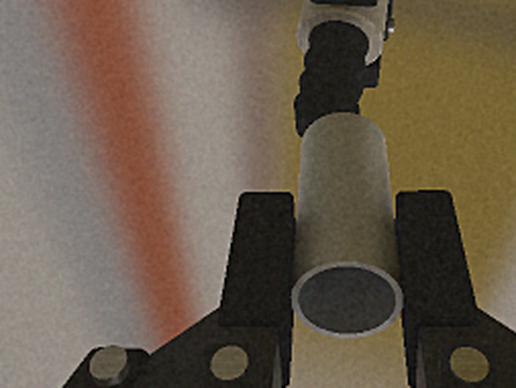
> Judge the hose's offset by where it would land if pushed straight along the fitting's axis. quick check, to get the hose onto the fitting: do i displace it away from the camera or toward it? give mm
away from the camera, 2.3 mm

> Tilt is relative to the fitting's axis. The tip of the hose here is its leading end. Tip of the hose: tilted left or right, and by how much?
Left by 6°

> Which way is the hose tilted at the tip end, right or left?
Left

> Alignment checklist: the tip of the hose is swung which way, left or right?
left

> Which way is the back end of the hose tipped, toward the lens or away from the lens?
Toward the lens

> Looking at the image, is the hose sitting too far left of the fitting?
No
